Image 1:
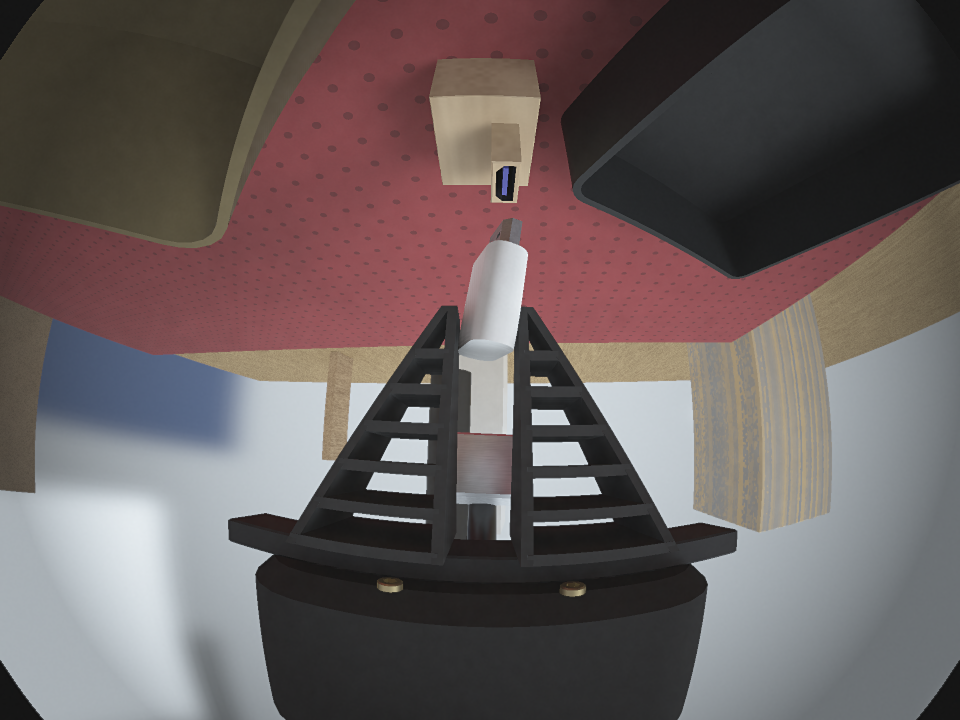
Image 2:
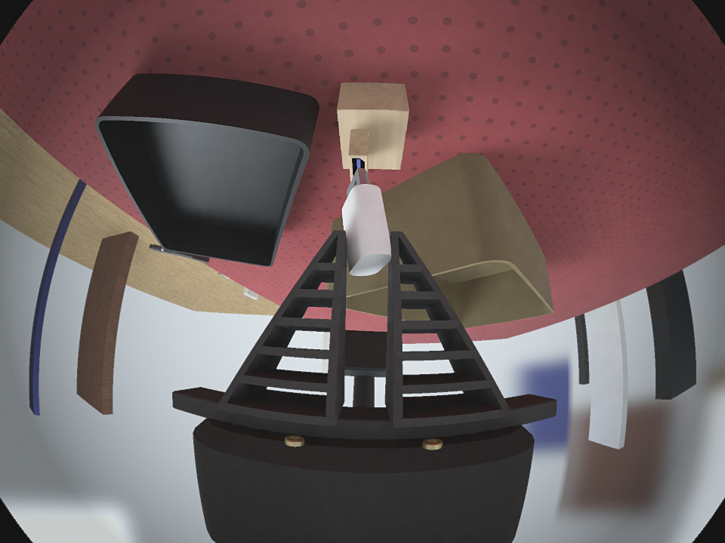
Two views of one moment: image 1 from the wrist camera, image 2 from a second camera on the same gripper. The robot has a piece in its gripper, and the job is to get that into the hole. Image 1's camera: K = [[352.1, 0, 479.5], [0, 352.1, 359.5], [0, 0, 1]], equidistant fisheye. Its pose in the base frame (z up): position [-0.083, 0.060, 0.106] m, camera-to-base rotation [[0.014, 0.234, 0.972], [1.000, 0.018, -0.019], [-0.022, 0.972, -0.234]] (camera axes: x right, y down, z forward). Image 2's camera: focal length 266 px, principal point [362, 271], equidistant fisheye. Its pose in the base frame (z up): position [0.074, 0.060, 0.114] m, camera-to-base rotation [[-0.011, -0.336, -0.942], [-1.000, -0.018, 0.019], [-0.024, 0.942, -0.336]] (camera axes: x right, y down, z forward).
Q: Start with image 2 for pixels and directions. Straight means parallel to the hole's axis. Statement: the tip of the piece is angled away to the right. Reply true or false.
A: false
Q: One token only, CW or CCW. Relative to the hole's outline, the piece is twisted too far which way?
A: CW
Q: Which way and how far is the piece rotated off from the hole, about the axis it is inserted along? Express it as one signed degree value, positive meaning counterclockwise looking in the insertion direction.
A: -19°
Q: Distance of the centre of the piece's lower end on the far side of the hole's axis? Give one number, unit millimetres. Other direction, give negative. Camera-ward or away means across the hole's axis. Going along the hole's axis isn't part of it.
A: -6.8
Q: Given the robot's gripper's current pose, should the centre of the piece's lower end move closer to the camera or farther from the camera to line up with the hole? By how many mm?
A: 6.8 mm farther
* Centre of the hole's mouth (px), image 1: [505, 184]
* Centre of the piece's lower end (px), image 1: [504, 231]
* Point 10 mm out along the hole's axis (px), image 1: [505, 212]
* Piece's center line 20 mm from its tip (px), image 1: [492, 296]
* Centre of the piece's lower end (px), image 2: [357, 180]
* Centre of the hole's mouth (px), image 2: [358, 170]
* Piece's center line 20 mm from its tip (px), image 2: [364, 226]
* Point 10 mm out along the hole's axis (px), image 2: [357, 188]
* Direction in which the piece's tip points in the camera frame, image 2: [-0.12, -0.94, 0.33]
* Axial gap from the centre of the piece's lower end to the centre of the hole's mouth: 11.1 mm
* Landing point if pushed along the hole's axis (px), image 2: [358, 158]
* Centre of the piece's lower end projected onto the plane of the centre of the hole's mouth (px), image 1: [503, 199]
